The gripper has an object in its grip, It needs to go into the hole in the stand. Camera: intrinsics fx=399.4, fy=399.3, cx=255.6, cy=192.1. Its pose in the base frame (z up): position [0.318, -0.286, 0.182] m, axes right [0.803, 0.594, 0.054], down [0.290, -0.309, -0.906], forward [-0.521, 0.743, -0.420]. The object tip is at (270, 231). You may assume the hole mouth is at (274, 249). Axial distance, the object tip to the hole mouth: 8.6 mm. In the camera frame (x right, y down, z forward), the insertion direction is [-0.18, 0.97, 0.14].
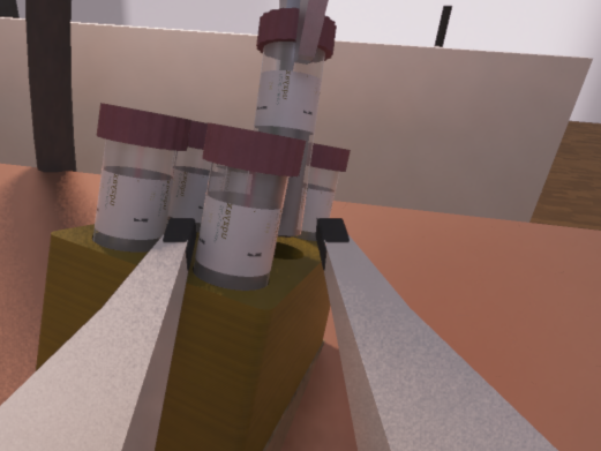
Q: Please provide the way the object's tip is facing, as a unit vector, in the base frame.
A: [0.16, -0.34, -0.93]
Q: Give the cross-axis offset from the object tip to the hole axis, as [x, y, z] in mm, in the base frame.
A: [0.6, 5.1, -1.6]
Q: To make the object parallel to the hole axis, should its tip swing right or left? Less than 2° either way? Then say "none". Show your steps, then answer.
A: Tip at (270, 231)
50 mm back along its center line: (285, 117)
If it were straight, that would be at (292, 117)
The difference has a component of 7.3 px left
At about 2.35 px/mm, that's 7.3 / 2.35 = 3.1 mm
Its rear end leans asin(3.1 / 50) = 4° that way, so its tip points right
=> left
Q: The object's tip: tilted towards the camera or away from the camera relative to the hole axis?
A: towards
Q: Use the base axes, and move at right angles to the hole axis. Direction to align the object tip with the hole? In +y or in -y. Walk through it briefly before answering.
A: Move right ≈ 3.1 mm, along [0.87, 0.48, -0.09]
Move away from the camera ≈ 4.4 mm, along [-0.48, 0.83, -0.29]
y: 3.1 × 0.48 + 4.4 × 0.83 = 5.1 mm
=> +y
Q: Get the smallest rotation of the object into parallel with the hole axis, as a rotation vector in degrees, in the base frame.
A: [2, 5, -1]
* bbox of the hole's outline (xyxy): [245, 239, 303, 259]
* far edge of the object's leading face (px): (271, 227)
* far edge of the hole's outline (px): (275, 241)
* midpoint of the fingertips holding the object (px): (292, 73)
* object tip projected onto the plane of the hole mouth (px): (267, 250)
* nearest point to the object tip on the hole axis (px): (278, 230)
